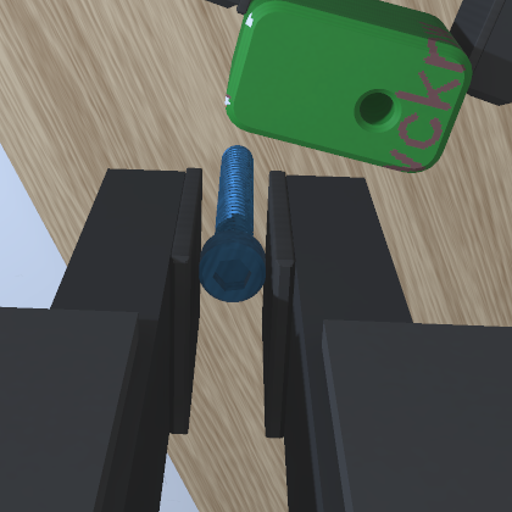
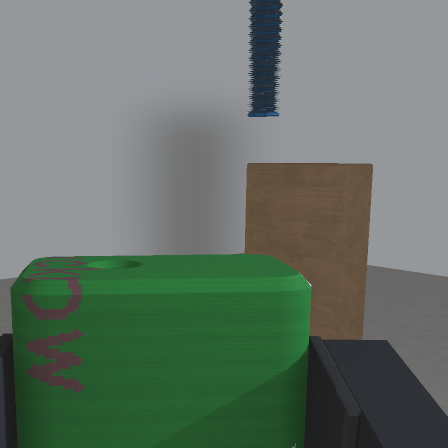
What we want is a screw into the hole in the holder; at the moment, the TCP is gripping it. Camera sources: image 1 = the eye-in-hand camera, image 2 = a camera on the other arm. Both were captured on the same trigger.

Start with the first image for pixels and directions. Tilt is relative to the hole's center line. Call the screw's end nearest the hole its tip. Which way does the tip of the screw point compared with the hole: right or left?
Left
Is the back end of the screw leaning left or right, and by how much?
Right, 2°
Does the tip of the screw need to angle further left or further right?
Further right
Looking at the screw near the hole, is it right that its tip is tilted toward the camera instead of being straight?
No
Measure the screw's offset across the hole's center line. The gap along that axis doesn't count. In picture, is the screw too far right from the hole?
No
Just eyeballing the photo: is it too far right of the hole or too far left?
It's too far left.
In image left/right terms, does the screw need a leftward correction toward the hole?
No
